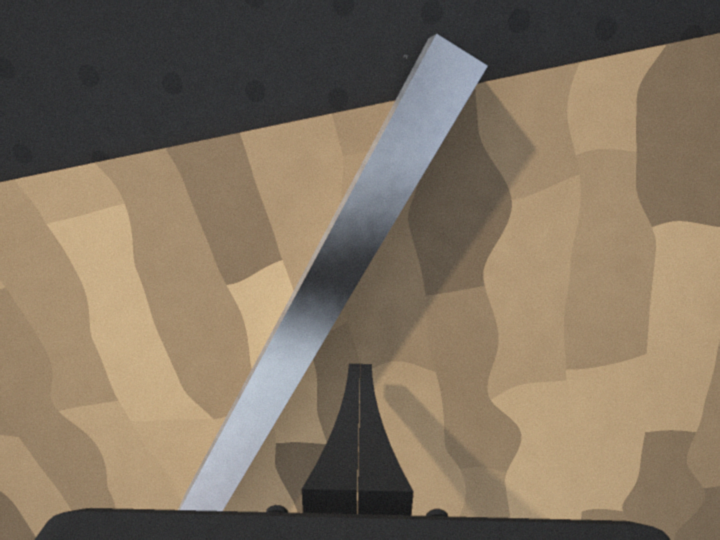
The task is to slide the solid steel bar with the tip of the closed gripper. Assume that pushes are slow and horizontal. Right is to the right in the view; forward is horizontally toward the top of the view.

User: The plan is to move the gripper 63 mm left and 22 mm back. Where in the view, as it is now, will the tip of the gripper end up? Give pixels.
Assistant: (204, 414)

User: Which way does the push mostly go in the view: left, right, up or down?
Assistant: left

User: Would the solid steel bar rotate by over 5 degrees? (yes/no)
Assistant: yes

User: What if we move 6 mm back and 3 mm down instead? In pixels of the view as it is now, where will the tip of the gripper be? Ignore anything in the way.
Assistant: (360, 377)

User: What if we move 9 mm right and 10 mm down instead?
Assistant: (383, 355)

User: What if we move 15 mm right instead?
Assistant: (398, 369)

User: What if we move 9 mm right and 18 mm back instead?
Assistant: (382, 406)

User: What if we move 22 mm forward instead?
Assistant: (360, 320)
